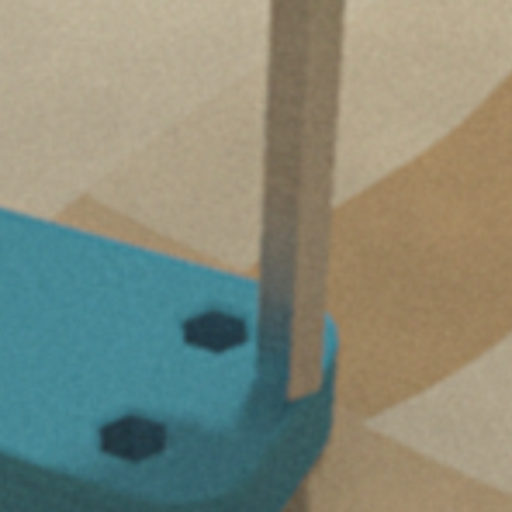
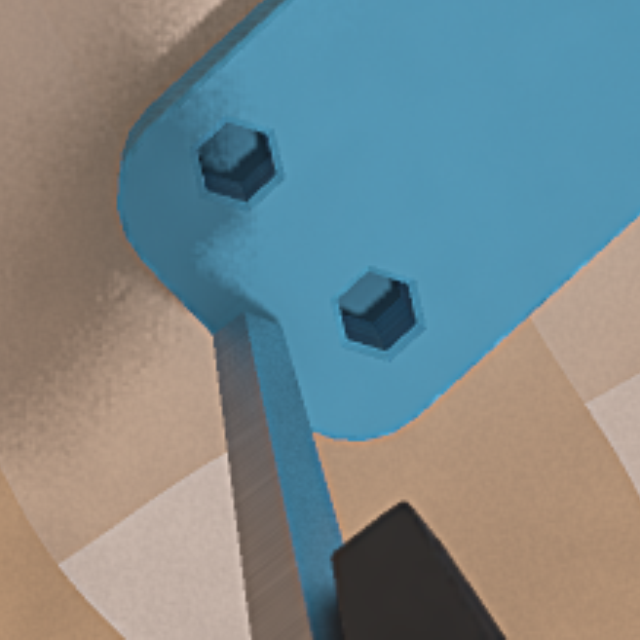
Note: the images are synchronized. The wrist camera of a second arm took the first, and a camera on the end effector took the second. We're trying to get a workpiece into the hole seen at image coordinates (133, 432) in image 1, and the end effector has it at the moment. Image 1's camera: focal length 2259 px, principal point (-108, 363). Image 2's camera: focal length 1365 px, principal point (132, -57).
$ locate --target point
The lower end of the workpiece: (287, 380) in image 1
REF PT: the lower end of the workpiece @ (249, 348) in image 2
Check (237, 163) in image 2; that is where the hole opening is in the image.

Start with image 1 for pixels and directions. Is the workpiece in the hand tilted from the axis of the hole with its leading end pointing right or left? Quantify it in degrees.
0.0 deg
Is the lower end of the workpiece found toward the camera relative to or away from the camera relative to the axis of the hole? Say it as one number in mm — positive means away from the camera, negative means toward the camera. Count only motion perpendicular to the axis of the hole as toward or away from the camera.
10.1
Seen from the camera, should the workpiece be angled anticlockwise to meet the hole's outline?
Yes
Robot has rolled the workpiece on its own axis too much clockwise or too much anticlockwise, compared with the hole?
clockwise
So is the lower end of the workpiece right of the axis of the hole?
Yes
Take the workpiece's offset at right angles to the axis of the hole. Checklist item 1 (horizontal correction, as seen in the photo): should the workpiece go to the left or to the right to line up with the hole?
Left
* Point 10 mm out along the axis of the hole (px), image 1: (133, 374)
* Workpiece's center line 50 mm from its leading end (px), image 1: (304, 62)
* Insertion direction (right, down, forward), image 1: [0.07, 0.78, 0.63]
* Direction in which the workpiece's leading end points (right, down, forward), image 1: [0.07, 0.78, 0.63]
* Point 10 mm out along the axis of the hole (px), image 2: (242, 181)
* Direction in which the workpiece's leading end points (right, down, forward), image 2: [0.02, -0.04, 1.00]
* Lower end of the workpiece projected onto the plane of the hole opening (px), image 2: (249, 344)
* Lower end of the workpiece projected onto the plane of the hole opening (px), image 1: (286, 388)
